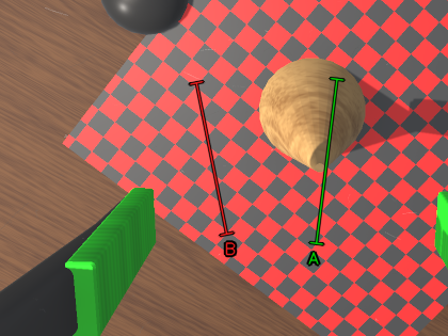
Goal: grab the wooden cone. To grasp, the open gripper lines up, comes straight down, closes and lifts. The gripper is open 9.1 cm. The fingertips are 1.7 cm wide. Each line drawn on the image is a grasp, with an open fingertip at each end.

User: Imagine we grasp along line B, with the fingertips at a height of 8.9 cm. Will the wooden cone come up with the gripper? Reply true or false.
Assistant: false
